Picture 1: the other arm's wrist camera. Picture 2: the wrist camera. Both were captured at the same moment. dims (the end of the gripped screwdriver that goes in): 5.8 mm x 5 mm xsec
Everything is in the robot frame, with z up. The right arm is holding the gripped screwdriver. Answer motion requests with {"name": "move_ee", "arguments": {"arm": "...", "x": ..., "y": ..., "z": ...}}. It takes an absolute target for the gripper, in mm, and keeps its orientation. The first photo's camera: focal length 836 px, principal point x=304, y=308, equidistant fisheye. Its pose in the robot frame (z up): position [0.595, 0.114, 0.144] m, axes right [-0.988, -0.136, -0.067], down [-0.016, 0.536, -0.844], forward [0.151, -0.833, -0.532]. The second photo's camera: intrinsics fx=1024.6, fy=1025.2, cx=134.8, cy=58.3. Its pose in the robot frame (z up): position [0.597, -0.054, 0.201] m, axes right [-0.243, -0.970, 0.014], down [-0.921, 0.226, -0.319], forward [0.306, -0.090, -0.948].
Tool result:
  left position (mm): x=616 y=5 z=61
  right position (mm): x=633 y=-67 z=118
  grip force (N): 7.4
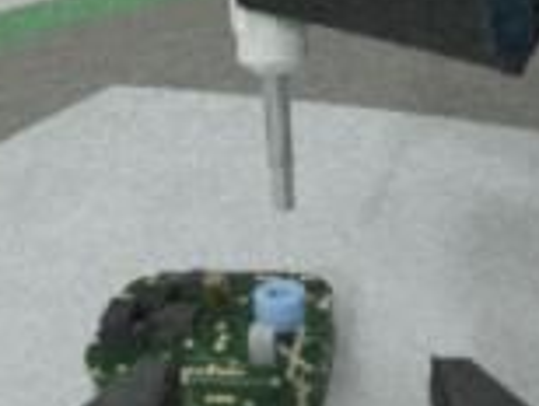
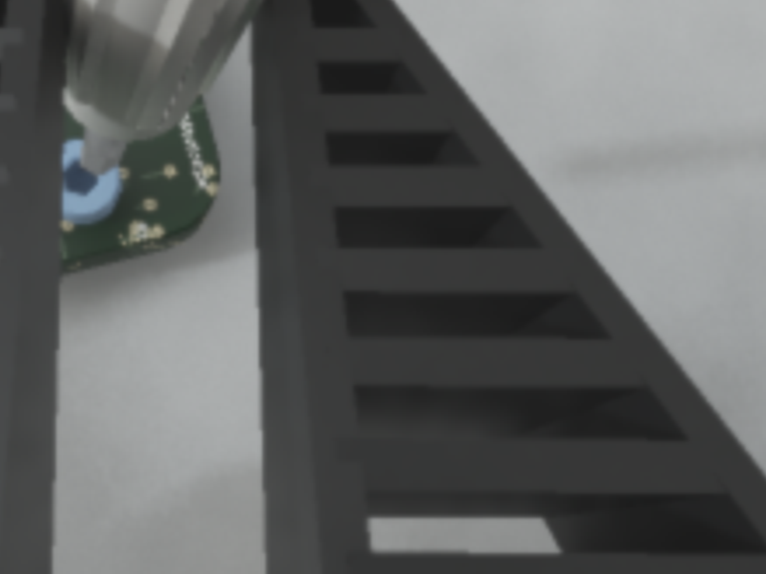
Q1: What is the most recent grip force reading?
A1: 7.4 N
